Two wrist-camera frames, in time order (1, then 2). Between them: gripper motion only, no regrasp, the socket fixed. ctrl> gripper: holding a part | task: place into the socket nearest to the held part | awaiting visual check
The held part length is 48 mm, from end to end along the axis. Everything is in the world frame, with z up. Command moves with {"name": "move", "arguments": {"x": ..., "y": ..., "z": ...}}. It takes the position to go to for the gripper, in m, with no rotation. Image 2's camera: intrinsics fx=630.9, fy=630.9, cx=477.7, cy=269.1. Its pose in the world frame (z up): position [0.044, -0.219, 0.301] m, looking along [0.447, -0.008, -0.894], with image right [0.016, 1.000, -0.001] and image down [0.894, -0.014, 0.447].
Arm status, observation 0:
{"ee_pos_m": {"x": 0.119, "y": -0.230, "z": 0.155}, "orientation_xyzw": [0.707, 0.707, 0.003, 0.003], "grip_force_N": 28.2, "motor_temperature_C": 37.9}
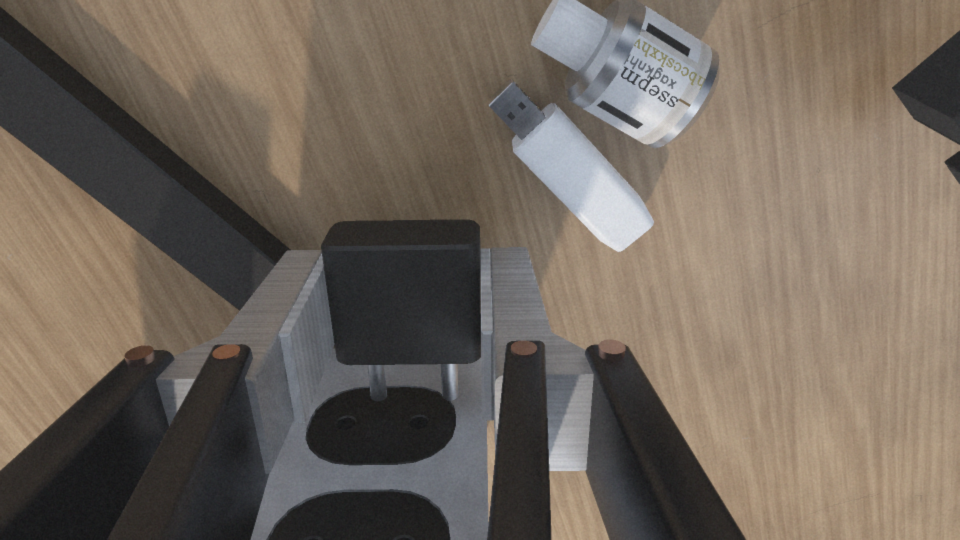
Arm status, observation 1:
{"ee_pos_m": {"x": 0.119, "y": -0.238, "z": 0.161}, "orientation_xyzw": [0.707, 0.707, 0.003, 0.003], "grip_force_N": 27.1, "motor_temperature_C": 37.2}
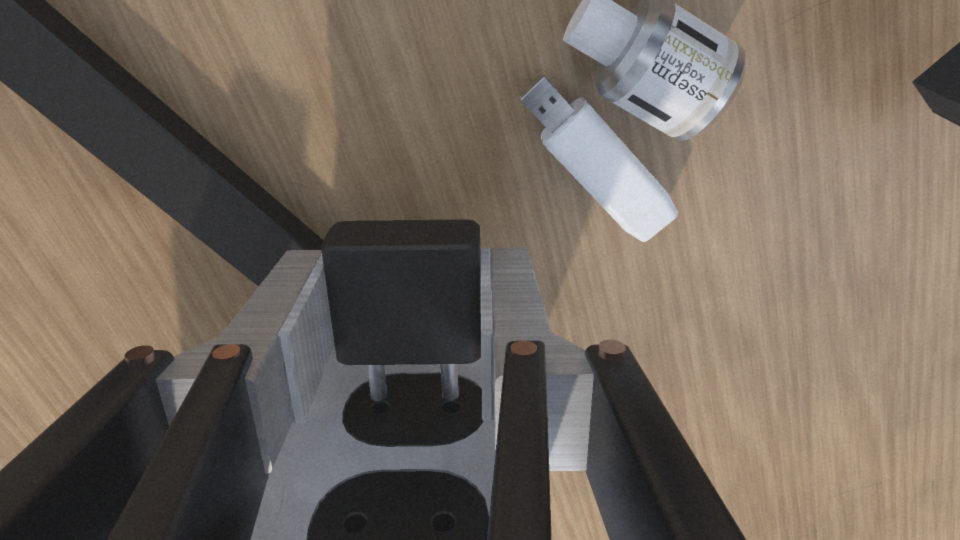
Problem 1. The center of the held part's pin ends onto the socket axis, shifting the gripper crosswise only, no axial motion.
{"name": "move", "arguments": {"x": 0.119, "y": -0.238, "z": 0.161}}
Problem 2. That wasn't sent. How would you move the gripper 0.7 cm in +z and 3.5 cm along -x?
{"name": "move", "arguments": {"x": 0.084, "y": -0.238, "z": 0.168}}
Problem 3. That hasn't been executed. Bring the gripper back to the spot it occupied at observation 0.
{"name": "move", "arguments": {"x": 0.119, "y": -0.230, "z": 0.155}}
